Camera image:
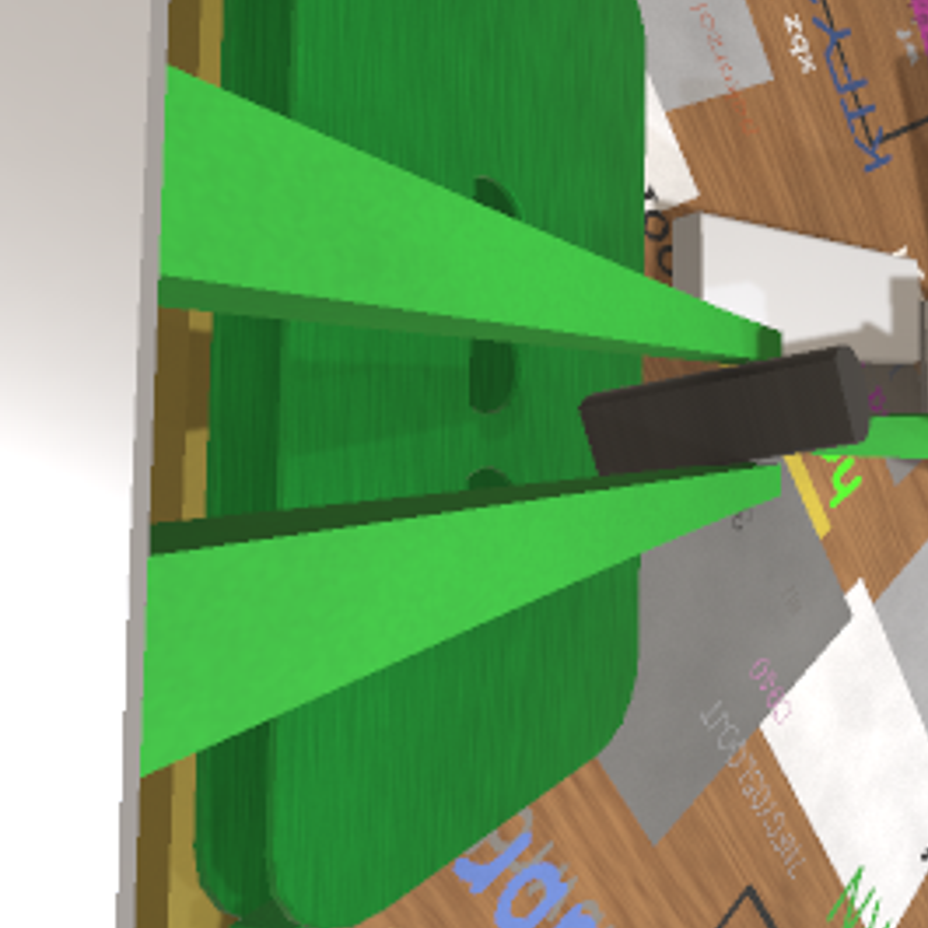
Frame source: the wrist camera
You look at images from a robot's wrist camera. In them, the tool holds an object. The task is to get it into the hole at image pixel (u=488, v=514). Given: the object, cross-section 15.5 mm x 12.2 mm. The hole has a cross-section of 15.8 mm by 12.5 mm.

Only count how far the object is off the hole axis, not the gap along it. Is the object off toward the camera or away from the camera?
toward the camera

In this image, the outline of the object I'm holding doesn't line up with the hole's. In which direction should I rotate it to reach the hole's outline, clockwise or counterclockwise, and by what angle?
Clockwise, 14°.

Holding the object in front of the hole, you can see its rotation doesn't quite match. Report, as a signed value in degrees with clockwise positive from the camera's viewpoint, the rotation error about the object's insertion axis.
-14 degrees

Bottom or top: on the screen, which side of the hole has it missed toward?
top

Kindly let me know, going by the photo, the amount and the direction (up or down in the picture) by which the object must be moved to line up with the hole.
Down, 13 mm

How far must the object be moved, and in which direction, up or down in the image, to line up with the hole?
13 mm down

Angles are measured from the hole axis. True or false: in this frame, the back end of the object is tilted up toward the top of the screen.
True

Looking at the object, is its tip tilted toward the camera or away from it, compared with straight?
away

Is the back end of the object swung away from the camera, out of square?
No
